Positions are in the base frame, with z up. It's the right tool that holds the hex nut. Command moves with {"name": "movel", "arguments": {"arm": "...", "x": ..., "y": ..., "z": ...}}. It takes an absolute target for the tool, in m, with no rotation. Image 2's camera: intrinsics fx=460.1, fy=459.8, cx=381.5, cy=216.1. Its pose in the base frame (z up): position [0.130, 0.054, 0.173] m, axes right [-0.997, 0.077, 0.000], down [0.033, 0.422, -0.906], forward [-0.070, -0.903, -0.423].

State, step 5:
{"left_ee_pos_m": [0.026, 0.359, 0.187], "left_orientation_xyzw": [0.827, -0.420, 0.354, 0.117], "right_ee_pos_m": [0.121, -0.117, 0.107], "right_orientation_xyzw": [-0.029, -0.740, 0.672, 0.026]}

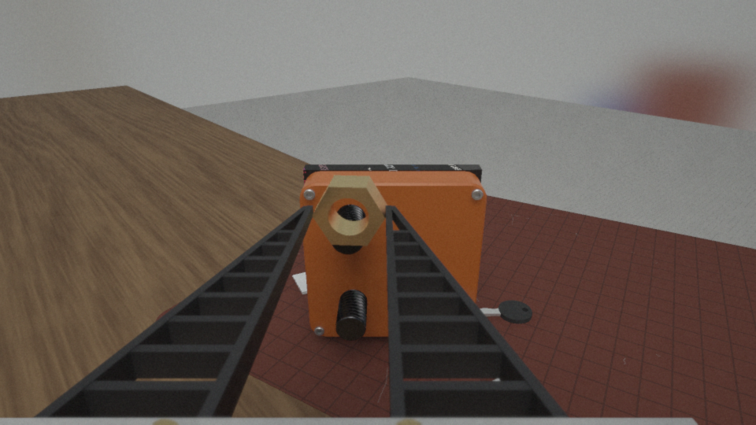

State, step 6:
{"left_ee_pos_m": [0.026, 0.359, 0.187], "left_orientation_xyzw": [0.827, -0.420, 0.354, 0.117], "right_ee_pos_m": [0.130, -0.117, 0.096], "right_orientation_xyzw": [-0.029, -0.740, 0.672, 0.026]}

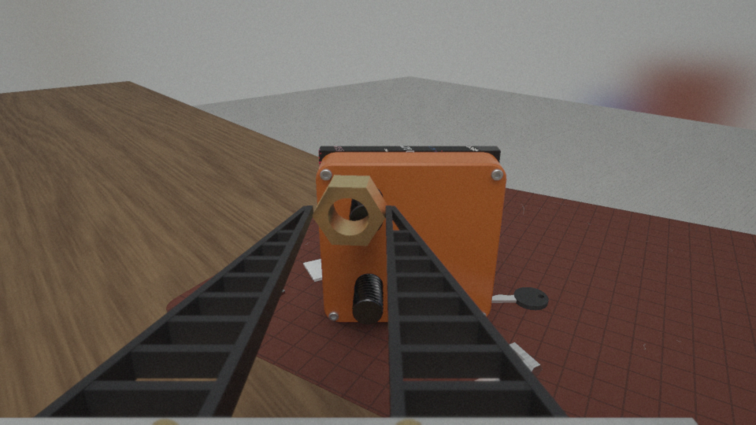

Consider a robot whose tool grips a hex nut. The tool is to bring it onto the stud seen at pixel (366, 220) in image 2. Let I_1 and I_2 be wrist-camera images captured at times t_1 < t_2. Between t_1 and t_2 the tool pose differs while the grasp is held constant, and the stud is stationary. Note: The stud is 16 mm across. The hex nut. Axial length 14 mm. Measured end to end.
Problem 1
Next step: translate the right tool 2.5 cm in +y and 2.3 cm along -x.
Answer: {"name": "movel", "arguments": {"arm": "right", "x": 0.107, "y": -0.092, "z": 0.096}}

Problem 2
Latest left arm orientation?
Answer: [0.827, -0.420, 0.354, 0.117]
